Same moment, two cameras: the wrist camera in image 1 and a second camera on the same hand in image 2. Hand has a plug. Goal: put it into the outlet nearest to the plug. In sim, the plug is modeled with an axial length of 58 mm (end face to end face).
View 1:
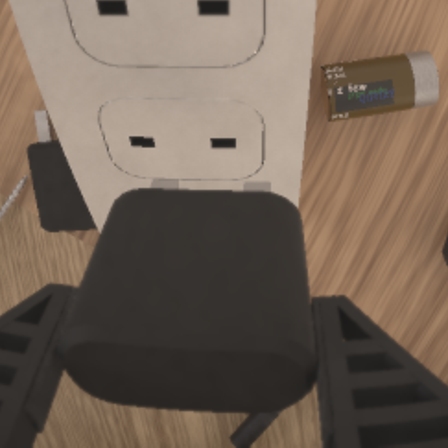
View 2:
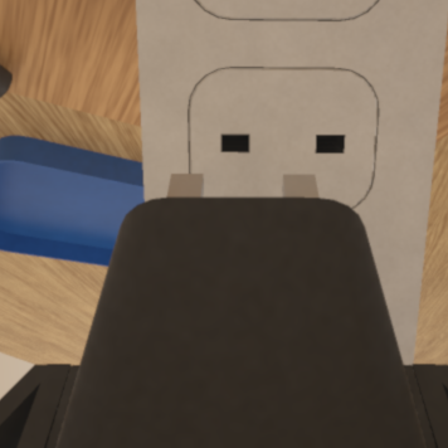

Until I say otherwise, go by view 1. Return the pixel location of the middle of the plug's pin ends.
[211, 186]
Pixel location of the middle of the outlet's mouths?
[182, 143]
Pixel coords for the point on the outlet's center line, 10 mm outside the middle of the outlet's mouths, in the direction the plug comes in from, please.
[178, 173]
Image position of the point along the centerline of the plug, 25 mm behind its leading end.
[201, 253]
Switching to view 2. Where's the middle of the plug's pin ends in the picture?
[243, 180]
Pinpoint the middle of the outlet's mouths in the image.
[282, 143]
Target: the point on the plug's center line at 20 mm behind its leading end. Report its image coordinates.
[242, 256]
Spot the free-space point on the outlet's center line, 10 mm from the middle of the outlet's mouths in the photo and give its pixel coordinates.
[286, 154]
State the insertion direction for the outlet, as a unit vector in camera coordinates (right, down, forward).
[0.00, -0.23, 0.97]
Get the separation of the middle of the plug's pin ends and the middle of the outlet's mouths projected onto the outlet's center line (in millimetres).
16
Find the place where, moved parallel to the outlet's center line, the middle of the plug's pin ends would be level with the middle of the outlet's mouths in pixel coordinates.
[243, 158]
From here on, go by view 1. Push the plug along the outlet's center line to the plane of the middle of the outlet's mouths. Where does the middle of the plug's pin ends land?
[215, 134]
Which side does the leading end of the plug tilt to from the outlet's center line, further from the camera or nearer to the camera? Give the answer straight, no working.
further
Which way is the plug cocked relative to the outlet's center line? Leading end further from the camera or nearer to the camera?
further
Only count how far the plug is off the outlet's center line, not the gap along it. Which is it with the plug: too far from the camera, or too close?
Too close to the camera, 5 mm.
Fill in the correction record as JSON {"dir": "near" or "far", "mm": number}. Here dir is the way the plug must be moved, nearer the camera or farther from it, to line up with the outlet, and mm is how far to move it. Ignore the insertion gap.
{"dir": "far", "mm": 5}
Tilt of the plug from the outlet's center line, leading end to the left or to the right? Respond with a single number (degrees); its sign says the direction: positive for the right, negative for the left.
3
